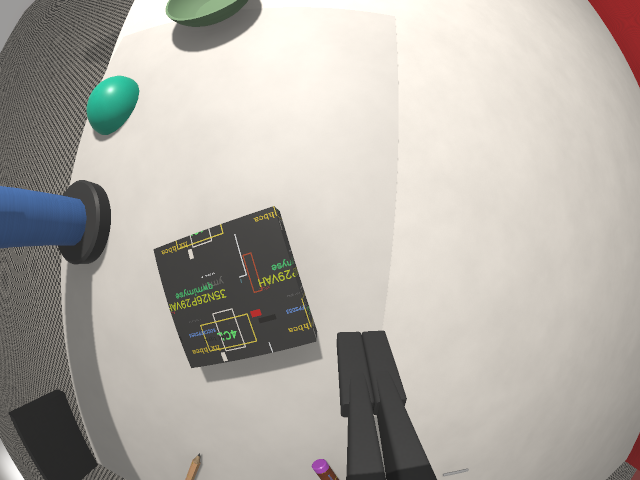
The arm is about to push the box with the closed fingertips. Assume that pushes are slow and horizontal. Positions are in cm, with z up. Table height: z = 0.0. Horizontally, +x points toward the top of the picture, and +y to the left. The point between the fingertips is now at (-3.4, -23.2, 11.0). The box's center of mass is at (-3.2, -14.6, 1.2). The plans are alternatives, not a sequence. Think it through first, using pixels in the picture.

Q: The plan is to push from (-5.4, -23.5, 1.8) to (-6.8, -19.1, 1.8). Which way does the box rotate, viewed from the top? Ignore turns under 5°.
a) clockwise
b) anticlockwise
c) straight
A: Center of mass: (231, 292)
Path: (348, 325) to (288, 342)
Looking along the push, its line passes 4.7 cm left of the center of mass.
Pushing on the left turns it clockwise.
Answer: a

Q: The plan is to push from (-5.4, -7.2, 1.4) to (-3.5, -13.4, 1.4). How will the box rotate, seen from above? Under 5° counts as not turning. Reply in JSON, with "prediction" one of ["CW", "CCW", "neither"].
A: Center of mass: (231, 292)
Path: (154, 312) to (216, 295)
Looking along the push, its line passes 0.1 cm left of the center of mass.
That leaves almost no lever to turn it.
Answer: {"prediction": "neither"}

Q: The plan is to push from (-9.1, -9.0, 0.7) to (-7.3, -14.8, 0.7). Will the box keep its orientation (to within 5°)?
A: Center of mass: (231, 292)
Path: (179, 351) to (238, 339)
Looking along the push, its line passes 3.9 cm right of the center of mass.
Pushing on the right turns it counterclockwise.
Answer: No

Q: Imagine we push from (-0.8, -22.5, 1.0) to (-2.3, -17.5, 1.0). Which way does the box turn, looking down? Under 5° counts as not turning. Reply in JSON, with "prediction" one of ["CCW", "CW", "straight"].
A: Center of mass: (231, 292)
Path: (334, 261) to (267, 281)
The line of the push goes through the center of mass.
That leaves almost no lever to turn it.
Answer: {"prediction": "straight"}

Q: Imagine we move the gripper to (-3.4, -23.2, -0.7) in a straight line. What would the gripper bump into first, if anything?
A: Path of the gripper's tip: (360, 338) to (341, 292)
Height above the table: 11.0 cm to -0.7 cm
After 10.9 cm, a finger hits the table at (332, 297).
Answer: The table

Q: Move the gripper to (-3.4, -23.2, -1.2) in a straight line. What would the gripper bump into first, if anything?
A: Path of the gripper's tip: (360, 338) to (341, 291)
Height above the table: 11.0 cm to -1.2 cm
After 10.9 cm, a finger hits the table at (332, 297).
Answer: The table
